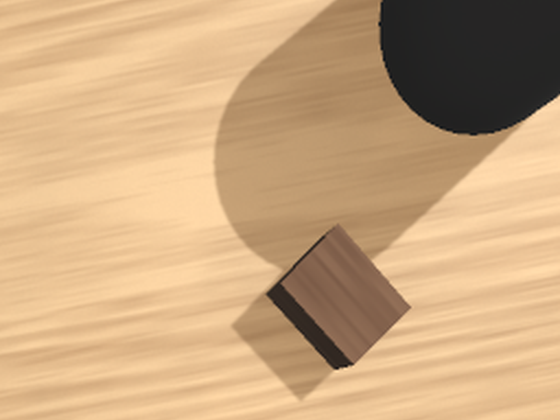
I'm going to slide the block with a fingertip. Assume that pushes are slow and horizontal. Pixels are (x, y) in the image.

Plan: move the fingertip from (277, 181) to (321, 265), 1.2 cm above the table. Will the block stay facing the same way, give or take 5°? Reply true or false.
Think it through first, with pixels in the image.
In the image, it goes mostly down.
The center of mass is at (336, 300).
The push's line passes through the center of mass.
Pushing down, through the center of mass, slides it with almost no turn.
Answer: true
